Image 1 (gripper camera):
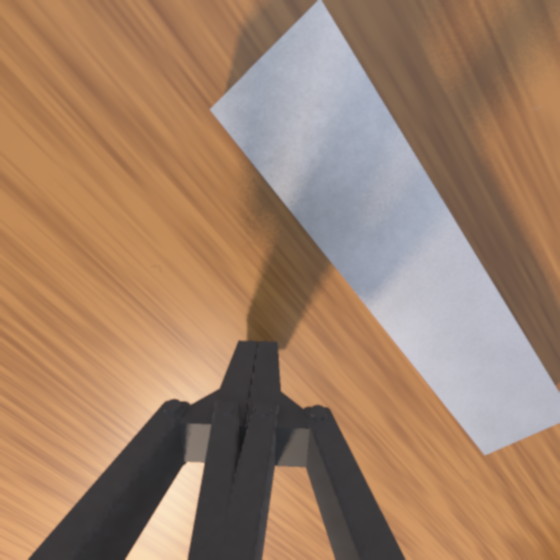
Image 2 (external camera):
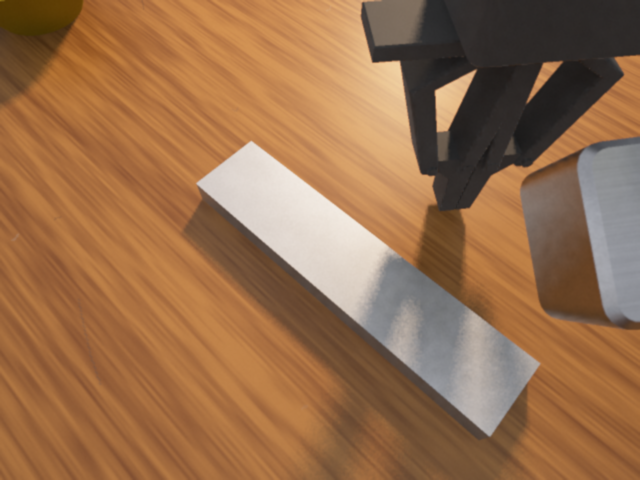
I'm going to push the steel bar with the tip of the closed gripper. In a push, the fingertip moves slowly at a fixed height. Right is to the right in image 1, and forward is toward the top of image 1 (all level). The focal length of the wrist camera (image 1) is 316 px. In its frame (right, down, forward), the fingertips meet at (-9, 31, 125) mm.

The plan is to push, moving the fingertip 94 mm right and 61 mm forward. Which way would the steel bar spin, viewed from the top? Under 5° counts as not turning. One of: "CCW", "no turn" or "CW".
CW

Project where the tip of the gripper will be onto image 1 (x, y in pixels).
(555, 200)

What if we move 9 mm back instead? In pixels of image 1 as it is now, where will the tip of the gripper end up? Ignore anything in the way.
(258, 375)

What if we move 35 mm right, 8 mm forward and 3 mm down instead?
(349, 337)

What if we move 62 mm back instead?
(261, 464)
